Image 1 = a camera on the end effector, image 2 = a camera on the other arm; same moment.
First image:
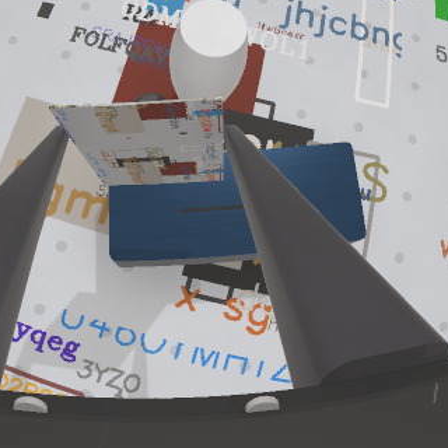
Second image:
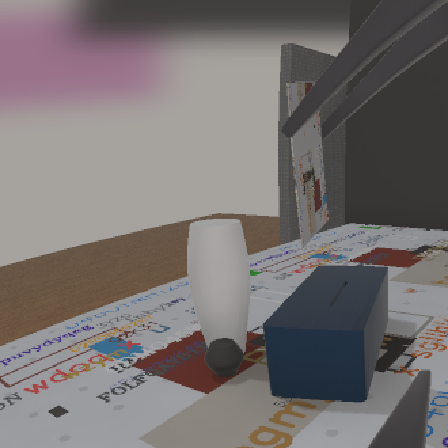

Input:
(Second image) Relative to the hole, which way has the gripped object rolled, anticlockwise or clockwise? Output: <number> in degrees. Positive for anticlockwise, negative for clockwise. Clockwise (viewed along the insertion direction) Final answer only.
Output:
-2
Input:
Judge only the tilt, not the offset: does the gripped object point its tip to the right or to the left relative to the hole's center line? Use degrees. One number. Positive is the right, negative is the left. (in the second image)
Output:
5
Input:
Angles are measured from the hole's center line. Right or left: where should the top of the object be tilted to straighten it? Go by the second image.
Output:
right
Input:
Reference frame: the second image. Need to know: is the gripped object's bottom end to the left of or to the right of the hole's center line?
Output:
Left
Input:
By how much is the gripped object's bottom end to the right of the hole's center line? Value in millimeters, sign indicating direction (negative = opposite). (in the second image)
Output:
-13.2
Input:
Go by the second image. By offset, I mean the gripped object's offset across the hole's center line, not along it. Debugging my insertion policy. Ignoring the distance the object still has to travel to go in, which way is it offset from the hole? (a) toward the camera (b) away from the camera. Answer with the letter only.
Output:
a
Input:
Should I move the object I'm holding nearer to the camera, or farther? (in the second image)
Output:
I should move it farther.
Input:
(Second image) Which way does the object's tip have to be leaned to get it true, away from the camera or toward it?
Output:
Toward
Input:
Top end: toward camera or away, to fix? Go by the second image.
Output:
away
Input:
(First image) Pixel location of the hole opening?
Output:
(232, 207)
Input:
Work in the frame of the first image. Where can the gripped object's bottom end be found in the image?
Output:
(163, 182)
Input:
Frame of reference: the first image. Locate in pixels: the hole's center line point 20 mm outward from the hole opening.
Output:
(238, 200)
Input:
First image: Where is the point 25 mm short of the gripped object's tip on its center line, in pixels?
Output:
(157, 165)
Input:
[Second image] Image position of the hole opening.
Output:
(339, 292)
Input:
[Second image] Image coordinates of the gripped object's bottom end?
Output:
(316, 232)
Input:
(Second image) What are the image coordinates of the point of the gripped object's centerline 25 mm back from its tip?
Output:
(312, 190)
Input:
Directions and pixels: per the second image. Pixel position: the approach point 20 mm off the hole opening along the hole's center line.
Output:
(338, 264)
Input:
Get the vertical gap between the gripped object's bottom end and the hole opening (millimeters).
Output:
47.8
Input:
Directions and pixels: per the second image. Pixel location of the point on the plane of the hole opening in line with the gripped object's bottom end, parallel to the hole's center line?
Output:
(319, 311)
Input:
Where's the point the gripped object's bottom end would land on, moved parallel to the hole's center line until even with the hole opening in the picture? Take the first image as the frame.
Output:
(161, 203)
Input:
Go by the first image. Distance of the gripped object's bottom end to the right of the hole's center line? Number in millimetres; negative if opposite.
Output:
-38.1
